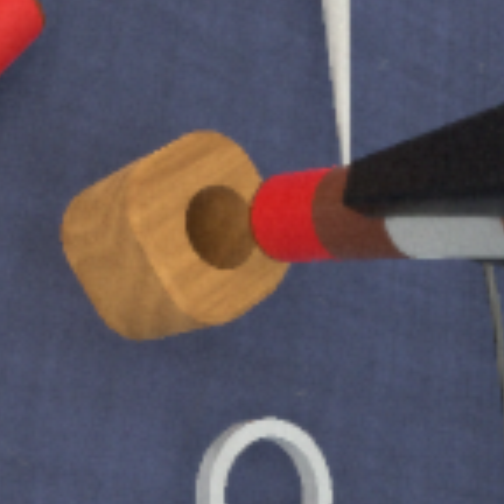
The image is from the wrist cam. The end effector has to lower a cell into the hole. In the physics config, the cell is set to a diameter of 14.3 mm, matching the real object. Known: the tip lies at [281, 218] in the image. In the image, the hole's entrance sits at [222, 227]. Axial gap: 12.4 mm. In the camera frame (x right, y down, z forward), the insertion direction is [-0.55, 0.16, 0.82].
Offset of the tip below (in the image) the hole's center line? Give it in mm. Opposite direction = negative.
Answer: 2.0
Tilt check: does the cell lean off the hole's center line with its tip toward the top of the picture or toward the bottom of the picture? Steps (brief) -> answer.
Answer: Tip at [281, 218]
10 mm back along its center line: [322, 215]
If it were straight, that would be at [320, 205]
The difference has a component of 10.3 px toward the bottom of the picture
At about 6.45 px/mm, that's 10.3 / 6.45 = 1.6 mm
Its back end leans asin(1.6 / 10) = 9° that way, so its tip points toward the top of the picture
Answer: up
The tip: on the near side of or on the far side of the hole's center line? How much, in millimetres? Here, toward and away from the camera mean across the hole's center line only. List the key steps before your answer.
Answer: Tip at [281, 218], hole at [222, 227]
Gap along the axis ≈ 12.4 mm
Pushed straight in, it lands at [238, 233]
Its miss has a component of 13.3 px to the far side
Scale that way ≈ 4.67 px/mm
Offset = 13.3 / 4.67 = 2.8 mm
Answer: far side, 2.8 mm
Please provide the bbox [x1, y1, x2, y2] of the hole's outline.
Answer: [185, 184, 257, 269]
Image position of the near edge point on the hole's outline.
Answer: [188, 239]
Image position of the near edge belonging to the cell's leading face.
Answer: [248, 230]
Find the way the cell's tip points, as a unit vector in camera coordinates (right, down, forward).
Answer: [-0.58, 0.00, 0.82]
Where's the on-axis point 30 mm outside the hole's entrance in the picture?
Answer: [334, 185]
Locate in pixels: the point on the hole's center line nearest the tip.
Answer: [264, 211]
